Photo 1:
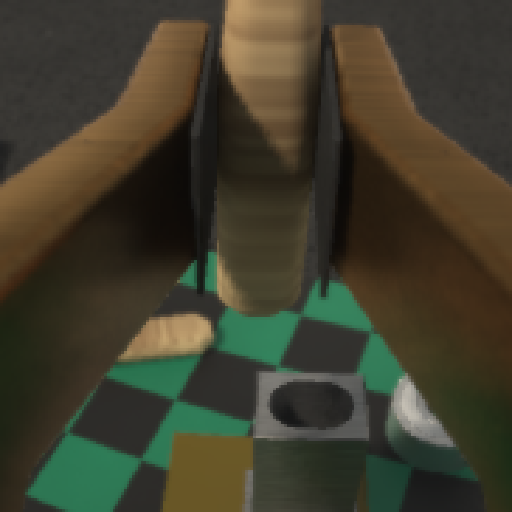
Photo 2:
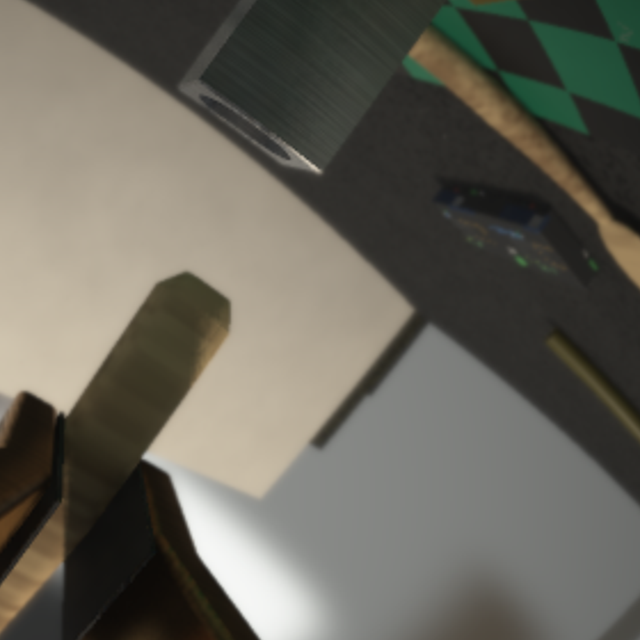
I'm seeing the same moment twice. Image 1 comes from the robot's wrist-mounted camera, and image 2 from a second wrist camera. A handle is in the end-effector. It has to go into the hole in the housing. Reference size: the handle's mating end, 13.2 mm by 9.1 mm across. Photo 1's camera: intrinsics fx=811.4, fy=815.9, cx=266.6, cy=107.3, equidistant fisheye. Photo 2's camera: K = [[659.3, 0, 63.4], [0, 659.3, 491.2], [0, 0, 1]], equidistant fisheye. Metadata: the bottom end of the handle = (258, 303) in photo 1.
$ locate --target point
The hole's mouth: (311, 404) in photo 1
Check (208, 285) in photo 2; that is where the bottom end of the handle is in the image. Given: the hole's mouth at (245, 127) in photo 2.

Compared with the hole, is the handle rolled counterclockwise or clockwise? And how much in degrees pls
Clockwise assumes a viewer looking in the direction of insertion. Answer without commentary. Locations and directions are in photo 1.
4° counterclockwise
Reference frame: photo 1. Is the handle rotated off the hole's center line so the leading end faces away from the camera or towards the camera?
Away
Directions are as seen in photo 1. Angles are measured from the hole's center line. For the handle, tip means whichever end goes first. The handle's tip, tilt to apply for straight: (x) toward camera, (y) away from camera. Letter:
x
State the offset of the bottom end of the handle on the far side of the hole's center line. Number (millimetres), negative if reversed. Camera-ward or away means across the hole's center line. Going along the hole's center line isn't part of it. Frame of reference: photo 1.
3
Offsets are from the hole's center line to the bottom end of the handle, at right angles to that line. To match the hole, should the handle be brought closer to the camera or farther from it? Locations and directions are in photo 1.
Closer
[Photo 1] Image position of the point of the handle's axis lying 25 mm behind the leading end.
(263, 192)
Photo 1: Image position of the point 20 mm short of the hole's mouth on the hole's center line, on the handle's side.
(319, 326)
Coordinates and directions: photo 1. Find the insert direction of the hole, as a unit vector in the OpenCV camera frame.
[-0.02, 0.86, 0.51]
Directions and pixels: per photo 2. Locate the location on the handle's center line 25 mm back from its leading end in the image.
(114, 422)
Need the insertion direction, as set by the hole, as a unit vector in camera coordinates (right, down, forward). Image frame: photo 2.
[0.53, -0.73, -0.44]
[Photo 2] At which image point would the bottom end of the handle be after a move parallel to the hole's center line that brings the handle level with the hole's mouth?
(293, 168)
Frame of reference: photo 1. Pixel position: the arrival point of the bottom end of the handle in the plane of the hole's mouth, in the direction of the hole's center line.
(256, 388)
